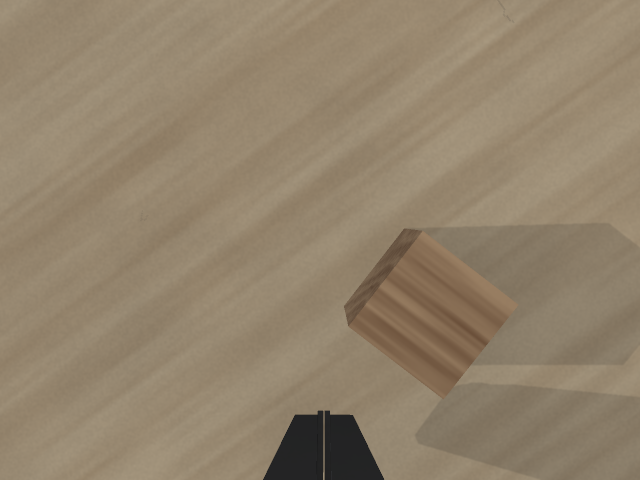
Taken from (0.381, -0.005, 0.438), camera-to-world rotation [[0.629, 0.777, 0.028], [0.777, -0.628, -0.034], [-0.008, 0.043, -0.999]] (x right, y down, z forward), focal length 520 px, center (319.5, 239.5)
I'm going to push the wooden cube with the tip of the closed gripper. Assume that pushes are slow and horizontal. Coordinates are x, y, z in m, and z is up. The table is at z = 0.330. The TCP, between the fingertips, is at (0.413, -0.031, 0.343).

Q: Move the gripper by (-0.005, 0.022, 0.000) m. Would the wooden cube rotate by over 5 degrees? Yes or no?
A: No

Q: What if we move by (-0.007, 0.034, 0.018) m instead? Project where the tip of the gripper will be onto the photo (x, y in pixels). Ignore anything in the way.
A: (472, 310)
